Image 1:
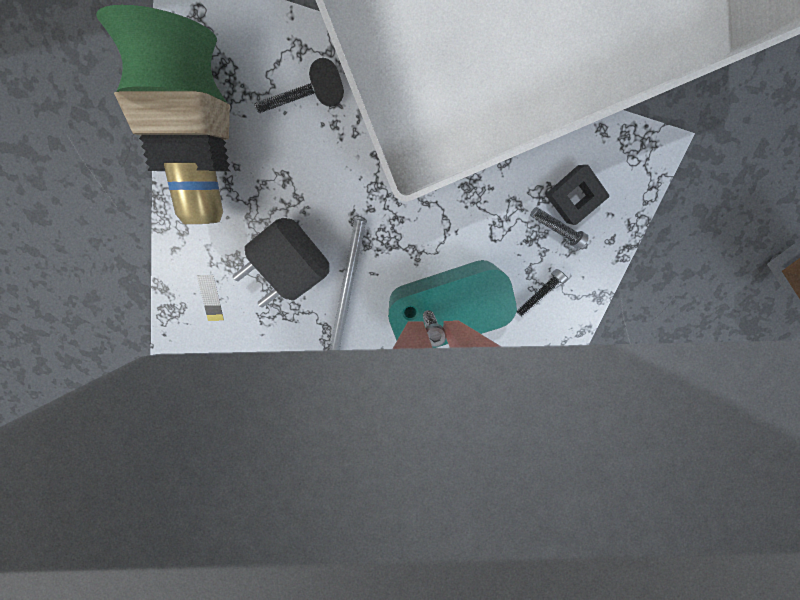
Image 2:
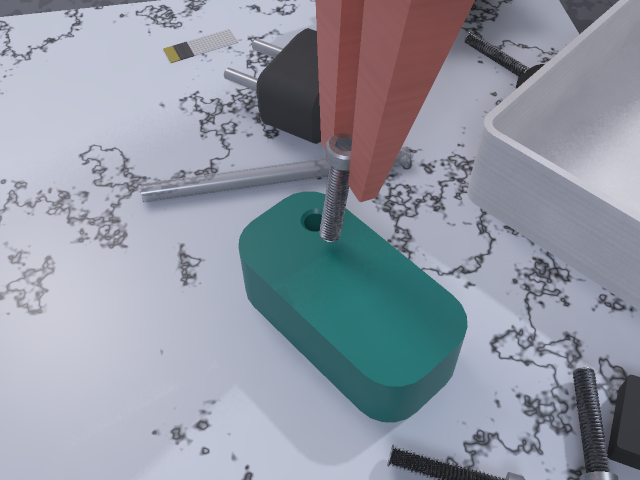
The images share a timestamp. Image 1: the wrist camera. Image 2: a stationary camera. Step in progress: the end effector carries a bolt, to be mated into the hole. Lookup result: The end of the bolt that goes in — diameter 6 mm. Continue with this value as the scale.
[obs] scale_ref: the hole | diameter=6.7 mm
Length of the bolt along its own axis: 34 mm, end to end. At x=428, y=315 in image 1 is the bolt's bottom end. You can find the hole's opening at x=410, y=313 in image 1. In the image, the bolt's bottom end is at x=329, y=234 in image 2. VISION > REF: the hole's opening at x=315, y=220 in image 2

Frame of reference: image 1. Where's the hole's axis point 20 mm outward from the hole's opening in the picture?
x=412, y=328
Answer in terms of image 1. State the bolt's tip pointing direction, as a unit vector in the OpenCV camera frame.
[-0.01, -0.21, 0.98]
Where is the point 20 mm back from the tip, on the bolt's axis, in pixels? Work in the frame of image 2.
x=338, y=184
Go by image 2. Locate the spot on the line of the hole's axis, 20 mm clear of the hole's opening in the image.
x=314, y=174
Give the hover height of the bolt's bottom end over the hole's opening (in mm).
4
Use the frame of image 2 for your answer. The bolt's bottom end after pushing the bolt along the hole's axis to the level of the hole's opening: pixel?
x=329, y=243
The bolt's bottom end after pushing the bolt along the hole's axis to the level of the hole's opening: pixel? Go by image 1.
x=427, y=312
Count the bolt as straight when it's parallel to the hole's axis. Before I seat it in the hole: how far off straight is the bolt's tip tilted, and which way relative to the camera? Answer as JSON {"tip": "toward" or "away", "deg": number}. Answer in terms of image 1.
{"tip": "away", "deg": 7}
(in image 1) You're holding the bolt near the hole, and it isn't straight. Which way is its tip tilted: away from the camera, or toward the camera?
away
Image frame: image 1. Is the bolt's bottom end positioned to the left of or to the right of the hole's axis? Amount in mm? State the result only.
9 mm right
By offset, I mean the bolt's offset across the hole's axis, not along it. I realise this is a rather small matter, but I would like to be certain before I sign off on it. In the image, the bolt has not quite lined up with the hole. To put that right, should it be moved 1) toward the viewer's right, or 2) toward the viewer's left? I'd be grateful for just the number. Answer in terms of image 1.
2
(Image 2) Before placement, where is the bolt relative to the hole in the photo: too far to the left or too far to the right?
It's too far to the right.
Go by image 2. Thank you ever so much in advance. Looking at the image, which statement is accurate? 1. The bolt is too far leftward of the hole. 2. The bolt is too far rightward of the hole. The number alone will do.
2
